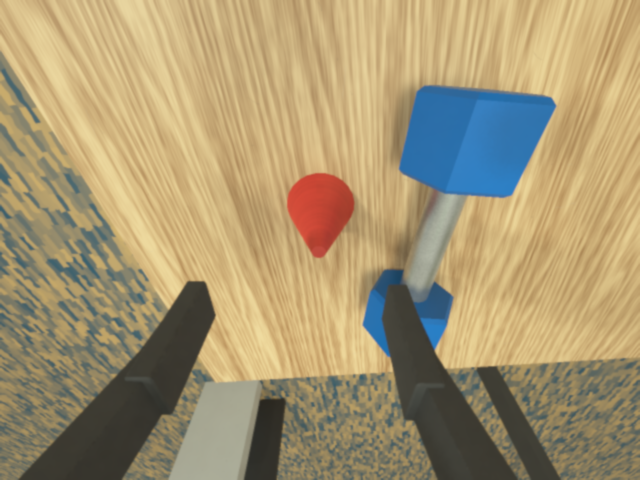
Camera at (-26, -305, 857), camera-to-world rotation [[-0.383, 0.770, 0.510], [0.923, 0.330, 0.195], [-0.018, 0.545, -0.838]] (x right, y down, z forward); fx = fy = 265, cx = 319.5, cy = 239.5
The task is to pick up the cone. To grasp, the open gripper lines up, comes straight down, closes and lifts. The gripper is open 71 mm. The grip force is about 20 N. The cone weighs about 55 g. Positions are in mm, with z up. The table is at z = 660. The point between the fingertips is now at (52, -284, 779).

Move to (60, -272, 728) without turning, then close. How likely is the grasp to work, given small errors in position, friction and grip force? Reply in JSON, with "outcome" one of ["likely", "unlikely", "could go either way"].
{"outcome": "unlikely"}

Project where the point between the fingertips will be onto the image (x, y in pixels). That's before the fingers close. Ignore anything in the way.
(320, 251)
